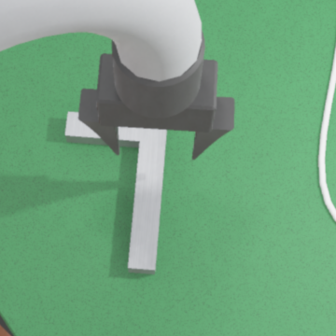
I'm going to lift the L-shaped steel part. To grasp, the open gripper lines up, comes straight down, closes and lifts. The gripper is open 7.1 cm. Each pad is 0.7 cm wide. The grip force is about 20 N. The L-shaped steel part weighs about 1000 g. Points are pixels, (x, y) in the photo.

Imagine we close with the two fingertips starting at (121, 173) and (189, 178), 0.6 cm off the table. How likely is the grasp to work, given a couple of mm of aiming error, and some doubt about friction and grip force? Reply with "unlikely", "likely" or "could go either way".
likely
